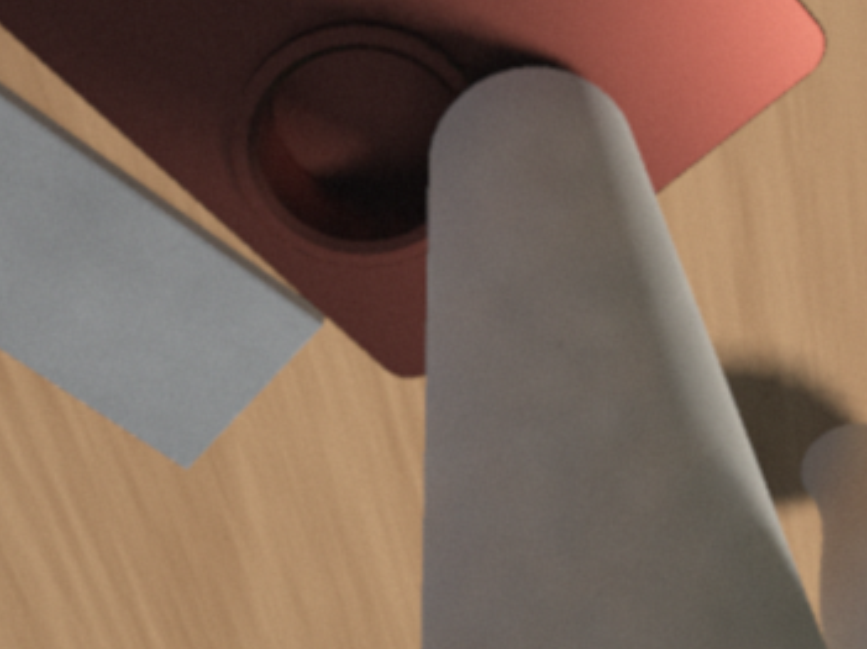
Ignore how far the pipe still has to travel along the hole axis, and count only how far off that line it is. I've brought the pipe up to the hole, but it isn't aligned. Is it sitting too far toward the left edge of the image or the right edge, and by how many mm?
The right edge, 23.1 mm
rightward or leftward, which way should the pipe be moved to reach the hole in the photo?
leftward
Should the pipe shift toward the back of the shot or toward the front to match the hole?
Toward the front
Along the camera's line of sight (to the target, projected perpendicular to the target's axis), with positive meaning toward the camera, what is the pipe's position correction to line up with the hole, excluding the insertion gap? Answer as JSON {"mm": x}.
{"mm": 1.5}
